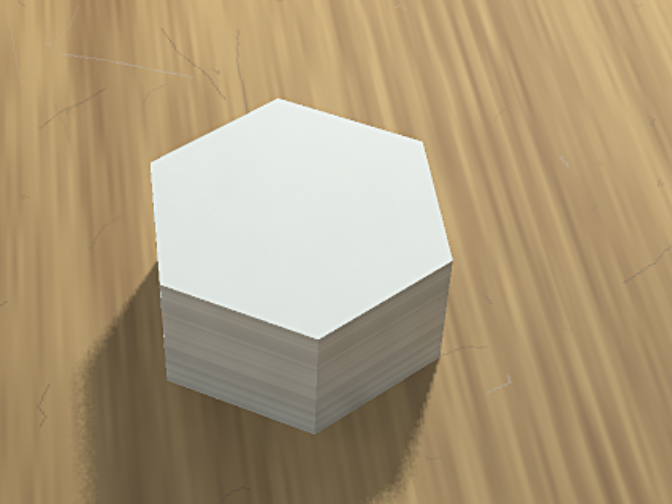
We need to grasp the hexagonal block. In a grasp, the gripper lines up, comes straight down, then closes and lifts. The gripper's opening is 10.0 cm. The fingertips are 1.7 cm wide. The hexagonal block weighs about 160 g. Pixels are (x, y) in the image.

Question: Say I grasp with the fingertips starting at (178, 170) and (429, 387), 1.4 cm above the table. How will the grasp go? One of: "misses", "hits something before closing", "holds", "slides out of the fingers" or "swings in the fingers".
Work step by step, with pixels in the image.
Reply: Way in: clear.
The fingers overlap it by 2.5 cm from their tips.
Width at the pads: 7.3 cm
Once gripped, the pads press on it about 5° from head-on.
Weight: about 160 g
Center of mass: (295, 260), 0.1 cm horizontally from the middle of where it's gripped
The pads can hold that.
Answer: holds
